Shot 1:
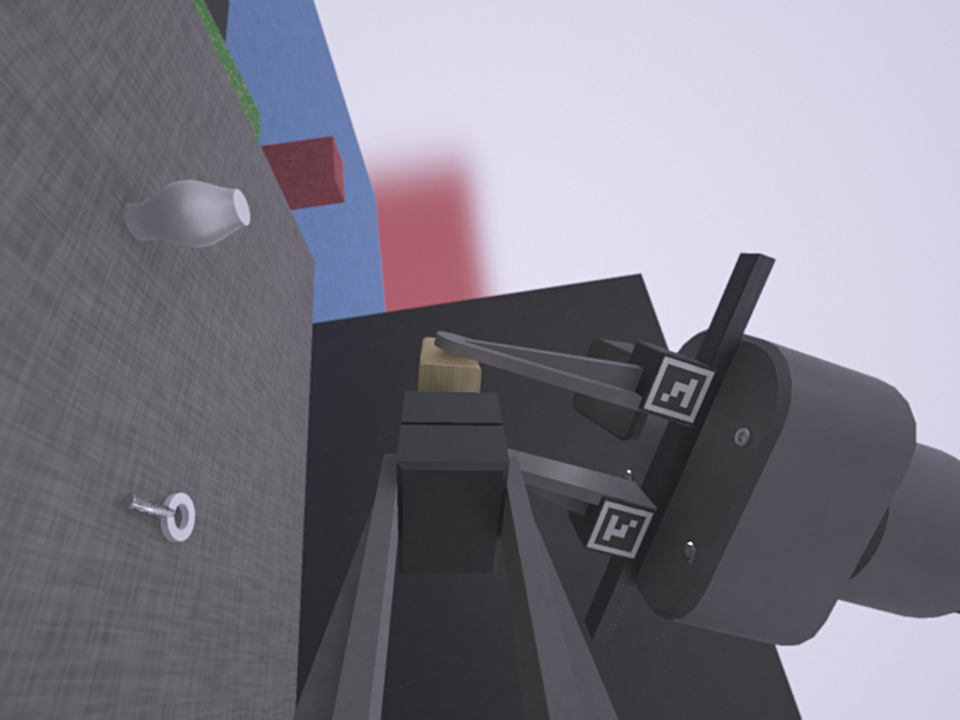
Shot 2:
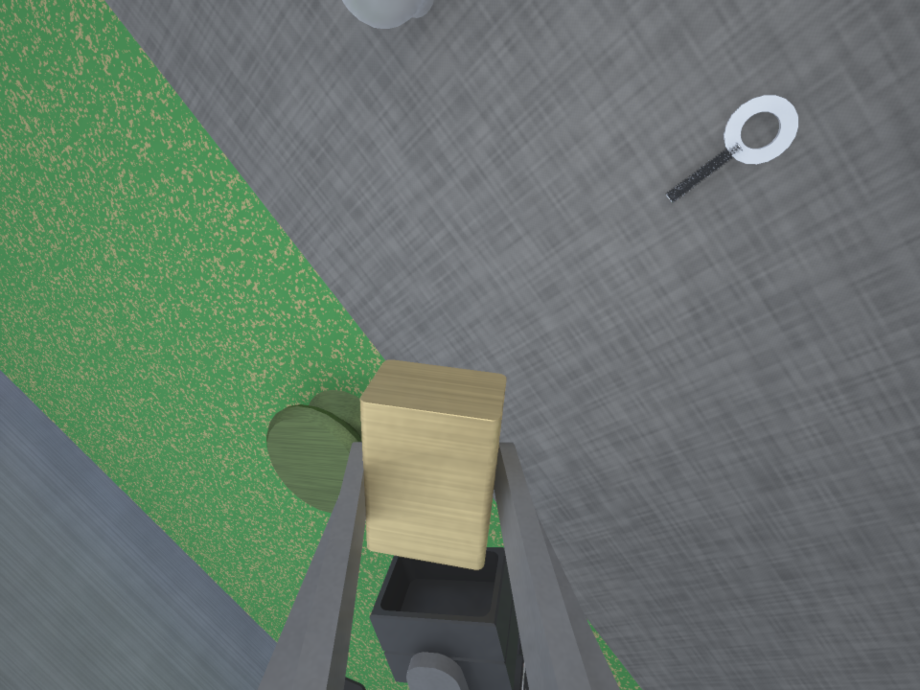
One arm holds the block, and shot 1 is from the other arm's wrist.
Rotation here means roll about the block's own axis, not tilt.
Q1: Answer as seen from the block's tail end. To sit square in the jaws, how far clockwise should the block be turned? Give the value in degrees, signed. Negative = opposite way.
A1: -13

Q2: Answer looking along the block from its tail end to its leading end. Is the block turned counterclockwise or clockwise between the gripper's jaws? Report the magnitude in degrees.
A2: Clockwise, 13°

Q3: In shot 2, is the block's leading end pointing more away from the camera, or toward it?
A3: Away

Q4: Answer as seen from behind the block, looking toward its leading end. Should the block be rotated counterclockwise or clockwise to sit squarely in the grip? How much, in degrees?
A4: Counterclockwise, 13°

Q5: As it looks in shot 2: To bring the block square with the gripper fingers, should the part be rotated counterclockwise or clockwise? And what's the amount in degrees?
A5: Counterclockwise, 13°

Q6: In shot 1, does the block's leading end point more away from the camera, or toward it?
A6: Toward
